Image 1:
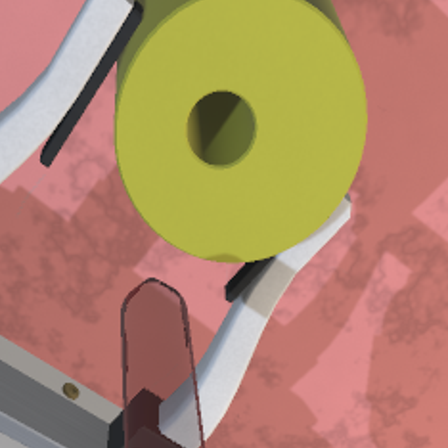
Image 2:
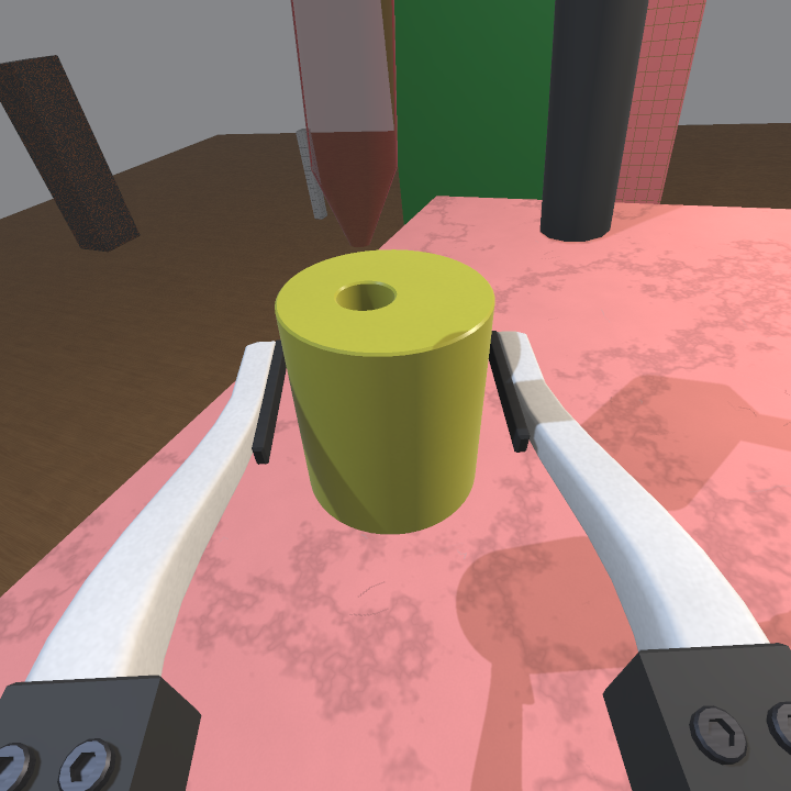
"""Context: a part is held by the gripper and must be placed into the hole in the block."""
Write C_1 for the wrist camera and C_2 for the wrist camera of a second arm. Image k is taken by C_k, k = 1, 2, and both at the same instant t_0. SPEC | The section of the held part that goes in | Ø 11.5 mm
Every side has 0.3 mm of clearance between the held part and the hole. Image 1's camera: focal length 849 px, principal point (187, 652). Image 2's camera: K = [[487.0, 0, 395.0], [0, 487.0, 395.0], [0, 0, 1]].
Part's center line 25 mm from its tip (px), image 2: (344, 27)
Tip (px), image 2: (360, 243)
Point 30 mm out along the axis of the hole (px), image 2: (353, 131)
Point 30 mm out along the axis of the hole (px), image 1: (231, 212)
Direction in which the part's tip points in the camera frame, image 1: [-0.07, -0.77, 0.64]
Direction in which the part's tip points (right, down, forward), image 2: [0.03, 0.81, 0.59]
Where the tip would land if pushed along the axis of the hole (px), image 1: (151, 231)
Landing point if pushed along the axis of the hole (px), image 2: (368, 355)
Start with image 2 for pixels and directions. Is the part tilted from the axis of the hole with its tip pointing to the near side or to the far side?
Near side
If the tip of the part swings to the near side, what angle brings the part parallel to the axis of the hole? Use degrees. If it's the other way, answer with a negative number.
-3
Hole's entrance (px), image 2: (365, 295)
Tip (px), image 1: (151, 285)
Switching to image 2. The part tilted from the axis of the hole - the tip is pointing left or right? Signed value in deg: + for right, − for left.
0
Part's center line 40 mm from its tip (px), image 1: (162, 418)
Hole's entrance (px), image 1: (220, 130)
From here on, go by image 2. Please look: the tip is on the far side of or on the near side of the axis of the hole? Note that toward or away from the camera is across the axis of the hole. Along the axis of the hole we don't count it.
Near side
